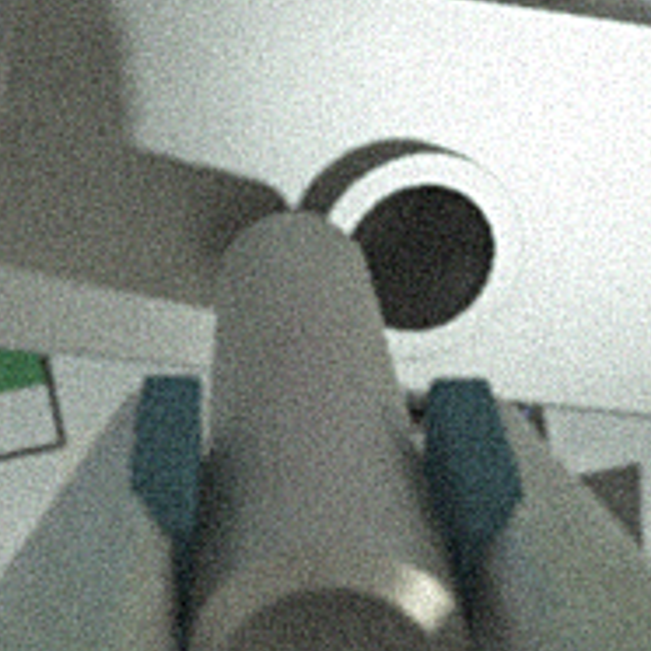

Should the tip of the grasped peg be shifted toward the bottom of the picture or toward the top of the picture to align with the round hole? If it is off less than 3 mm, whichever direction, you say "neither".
neither
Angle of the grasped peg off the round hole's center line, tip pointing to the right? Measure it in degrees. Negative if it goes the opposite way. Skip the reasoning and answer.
11
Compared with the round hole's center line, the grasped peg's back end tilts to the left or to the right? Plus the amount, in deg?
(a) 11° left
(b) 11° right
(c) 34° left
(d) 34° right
a
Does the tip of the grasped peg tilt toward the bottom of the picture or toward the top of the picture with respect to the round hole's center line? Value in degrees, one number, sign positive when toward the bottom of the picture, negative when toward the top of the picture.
1
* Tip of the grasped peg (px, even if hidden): (292, 279)
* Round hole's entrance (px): (419, 259)
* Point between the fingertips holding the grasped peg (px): (310, 474)
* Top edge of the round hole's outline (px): (426, 182)
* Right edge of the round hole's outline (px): (496, 257)
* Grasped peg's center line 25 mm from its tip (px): (298, 345)
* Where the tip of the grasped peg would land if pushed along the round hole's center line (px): (286, 271)
